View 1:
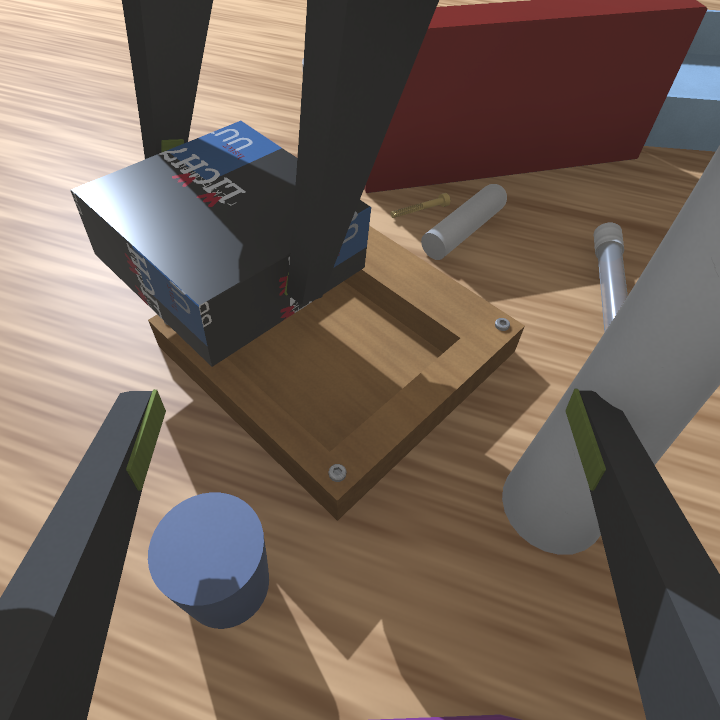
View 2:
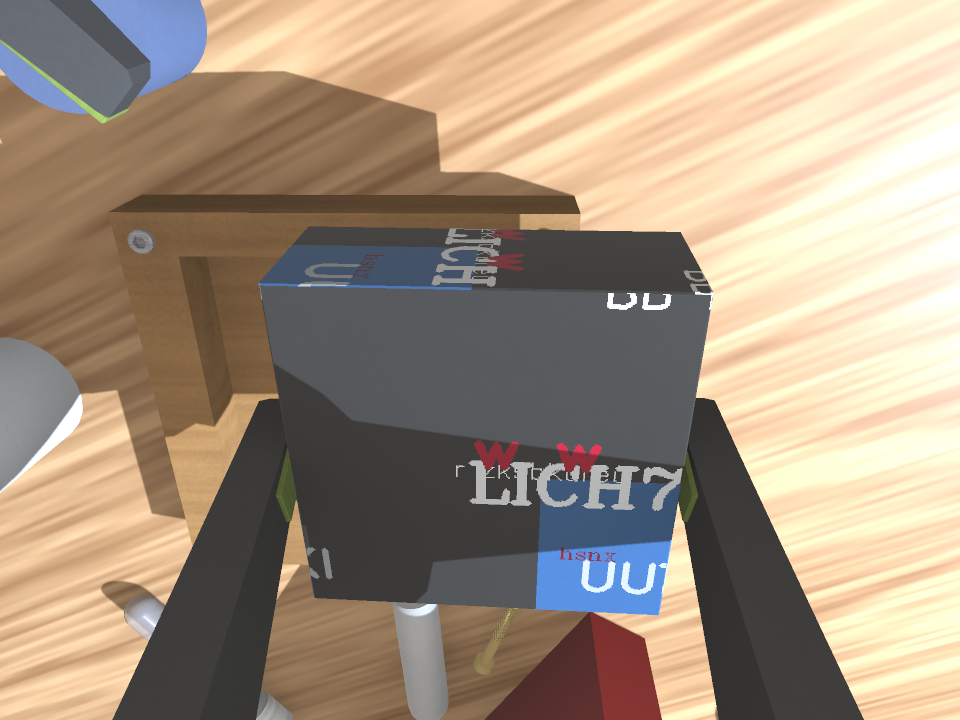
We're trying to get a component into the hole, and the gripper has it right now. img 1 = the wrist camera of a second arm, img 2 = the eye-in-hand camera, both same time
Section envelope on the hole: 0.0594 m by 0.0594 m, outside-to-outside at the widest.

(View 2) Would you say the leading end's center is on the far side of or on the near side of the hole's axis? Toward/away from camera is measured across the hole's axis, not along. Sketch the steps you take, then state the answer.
View 2: leading end at (491, 387), hole at (343, 390)
View 1: leading end at (232, 261), hole at (332, 337)
Let g be the gap along the axis, d the offset away from view 2's camera, and s the offset to the right in view 2
s ≈ 27.5 mm
In view 2 it looks -10.3 mm out along the axis: 0.53 g + 0.83 d - 0.14 s = -10.3
In view 1 it looks -30.8 mm across the axis (right is positive): 0.88 d - 0.47 s = -30.8
Solving: g = 19.6 mm, d = -20.3 mm
=> near side
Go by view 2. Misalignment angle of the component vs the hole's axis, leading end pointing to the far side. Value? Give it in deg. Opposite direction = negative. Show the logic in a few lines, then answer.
Leading end at (491, 387)
20 mm back along its center line: (484, 455)
If it were straight, that would be at (488, 451)
The difference has a component of 5.0 px to the far side
At about 5.47 px/mm, that's 5.0 / 5.47 = 0.9 mm
Its tail end leans asin(0.9 / 20) = 3° that way, so its leading end points to the near side
=> -3
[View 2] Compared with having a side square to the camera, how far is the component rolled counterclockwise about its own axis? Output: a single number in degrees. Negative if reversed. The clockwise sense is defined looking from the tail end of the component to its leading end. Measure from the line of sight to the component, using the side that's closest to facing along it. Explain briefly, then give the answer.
Across its leading end, its midline runs from (329, 382) to (658, 392)
Square to the camera, that would run from (328, 369) to (655, 404)
So it's rolled about 5° counterclockwise
=> 5
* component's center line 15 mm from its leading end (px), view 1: (226, 222)
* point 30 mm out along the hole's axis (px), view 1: (331, 269)
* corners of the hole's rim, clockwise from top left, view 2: (178, 256), (482, 258), (483, 504), (230, 499)
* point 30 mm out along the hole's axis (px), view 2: (307, 475)
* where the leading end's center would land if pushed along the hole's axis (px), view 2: (493, 339)
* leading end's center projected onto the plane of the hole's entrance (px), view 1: (240, 305)
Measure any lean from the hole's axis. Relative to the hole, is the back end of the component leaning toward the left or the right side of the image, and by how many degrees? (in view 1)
Toward the right side, 3 degrees
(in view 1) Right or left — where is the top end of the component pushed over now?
It is pushed over to the right.
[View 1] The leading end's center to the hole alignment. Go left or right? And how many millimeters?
right, 28.8 mm
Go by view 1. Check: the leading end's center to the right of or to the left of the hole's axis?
left
